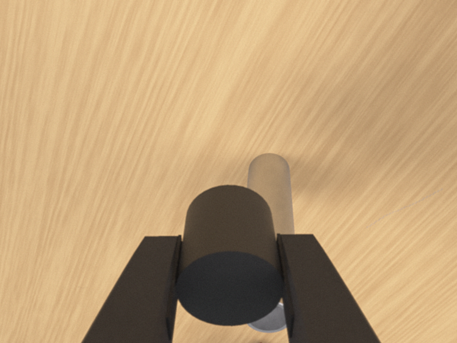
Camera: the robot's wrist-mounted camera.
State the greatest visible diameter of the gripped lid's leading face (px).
86

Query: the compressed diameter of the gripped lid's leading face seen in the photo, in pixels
69

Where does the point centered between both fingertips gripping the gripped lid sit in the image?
(229, 244)

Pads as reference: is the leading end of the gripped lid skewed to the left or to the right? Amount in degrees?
0°

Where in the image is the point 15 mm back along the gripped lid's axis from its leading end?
(229, 263)

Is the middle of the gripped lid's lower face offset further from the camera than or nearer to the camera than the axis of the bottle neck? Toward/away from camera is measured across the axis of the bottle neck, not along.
nearer

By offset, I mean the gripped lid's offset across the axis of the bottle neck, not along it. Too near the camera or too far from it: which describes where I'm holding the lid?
Too near the camera.

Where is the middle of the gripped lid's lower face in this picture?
(229, 220)

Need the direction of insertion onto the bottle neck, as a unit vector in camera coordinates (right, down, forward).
[0.07, -0.58, 0.81]

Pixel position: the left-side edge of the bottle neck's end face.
(243, 316)

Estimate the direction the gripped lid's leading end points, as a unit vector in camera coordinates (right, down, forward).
[-0.03, -0.58, 0.82]

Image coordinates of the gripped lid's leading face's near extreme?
(229, 184)

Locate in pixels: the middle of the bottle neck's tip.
(267, 317)

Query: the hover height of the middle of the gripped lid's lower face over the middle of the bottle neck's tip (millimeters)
5.8

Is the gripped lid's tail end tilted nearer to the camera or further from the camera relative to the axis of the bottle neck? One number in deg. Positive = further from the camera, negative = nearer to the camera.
0

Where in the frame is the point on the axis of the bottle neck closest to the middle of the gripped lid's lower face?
(267, 333)

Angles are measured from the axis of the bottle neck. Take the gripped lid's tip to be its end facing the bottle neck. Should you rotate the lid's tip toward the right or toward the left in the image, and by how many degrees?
Toward the right, 5°

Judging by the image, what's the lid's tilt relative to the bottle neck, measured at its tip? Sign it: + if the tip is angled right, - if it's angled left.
-5°

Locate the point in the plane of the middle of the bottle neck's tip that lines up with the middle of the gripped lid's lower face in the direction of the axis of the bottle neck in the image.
(231, 206)

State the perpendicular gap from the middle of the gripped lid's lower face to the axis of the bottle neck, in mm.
43.4
